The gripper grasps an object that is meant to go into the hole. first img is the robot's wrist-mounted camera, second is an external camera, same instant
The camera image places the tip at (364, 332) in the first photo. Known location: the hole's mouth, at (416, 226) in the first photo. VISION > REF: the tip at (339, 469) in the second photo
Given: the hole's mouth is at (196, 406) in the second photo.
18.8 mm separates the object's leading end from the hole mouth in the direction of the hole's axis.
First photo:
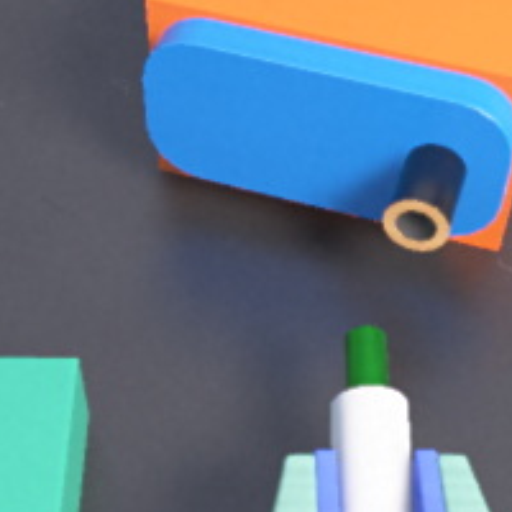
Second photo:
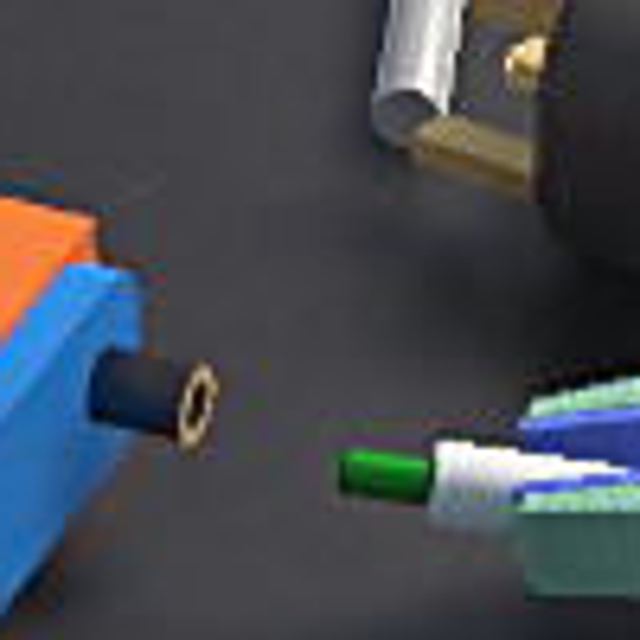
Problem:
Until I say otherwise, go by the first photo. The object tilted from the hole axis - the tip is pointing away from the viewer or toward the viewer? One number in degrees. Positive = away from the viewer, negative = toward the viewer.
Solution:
-4
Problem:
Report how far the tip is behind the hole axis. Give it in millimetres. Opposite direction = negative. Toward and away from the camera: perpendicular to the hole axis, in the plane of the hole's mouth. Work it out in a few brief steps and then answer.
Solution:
The first photo: tip at (364, 332), hole at (416, 226)
The second photo: tip at (339, 469), hole at (196, 406)
Let g be the gap along the axis, d the offset away from the first photo's camera, and s the offset to the right in the first photo
s ≈ -1.9 mm
In the first photo it looks 15.3 mm out along the axis: 0.72 g + 0.69 d + 0.01 s = 15.3
In the second photo it looks 3.0 mm across the axis (down is positive): 0.86 d - 0.51 s = 3.0
Solving: g = 19.0 mm, d = 2.4 mm
Final answer: 2.4
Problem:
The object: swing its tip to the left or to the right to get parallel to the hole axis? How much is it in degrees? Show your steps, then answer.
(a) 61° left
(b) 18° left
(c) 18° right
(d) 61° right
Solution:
Tip at (364, 332)
20 mm back along its center line: (371, 469)
If it were straight, that would be at (322, 454)
The difference has a component of 51.6 px to the right
At about 8.16 px/mm, that's 51.6 / 8.16 = 6.3 mm
Its back end leans asin(6.3 / 20) = 18° that way, so its tip points to the left
Final answer: c
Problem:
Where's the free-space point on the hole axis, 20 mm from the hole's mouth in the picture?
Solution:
(379, 333)
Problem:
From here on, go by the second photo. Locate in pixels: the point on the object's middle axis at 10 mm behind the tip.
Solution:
(425, 482)
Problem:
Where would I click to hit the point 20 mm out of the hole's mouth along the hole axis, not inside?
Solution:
(356, 446)
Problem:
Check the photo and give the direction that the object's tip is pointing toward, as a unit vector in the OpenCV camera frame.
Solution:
[-0.99, -0.15, 0.02]
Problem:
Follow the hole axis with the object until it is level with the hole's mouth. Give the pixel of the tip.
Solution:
(189, 432)
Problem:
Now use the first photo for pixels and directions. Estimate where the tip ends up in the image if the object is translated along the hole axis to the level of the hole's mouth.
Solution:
(399, 233)
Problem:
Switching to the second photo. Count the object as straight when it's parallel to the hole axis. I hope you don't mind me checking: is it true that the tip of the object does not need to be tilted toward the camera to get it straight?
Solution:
Yes
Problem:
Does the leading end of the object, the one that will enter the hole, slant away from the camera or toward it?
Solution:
toward
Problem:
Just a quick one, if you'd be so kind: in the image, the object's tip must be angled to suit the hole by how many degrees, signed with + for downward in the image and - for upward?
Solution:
-6°
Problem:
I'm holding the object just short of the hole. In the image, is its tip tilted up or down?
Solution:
Down
